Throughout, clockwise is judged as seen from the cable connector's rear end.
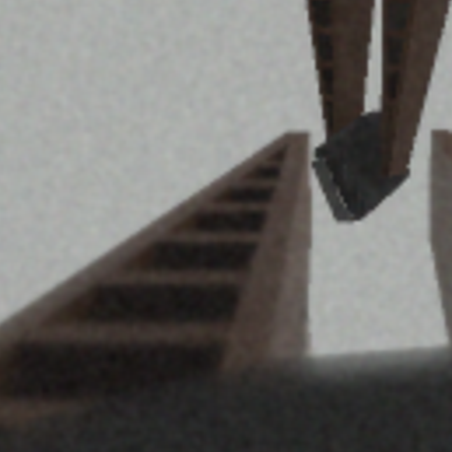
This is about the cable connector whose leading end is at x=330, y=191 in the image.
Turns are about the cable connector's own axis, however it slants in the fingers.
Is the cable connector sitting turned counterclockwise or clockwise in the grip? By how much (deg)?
20.5 degrees clockwise
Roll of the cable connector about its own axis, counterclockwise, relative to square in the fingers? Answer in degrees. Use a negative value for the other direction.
-20.5
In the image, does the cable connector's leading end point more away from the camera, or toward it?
toward
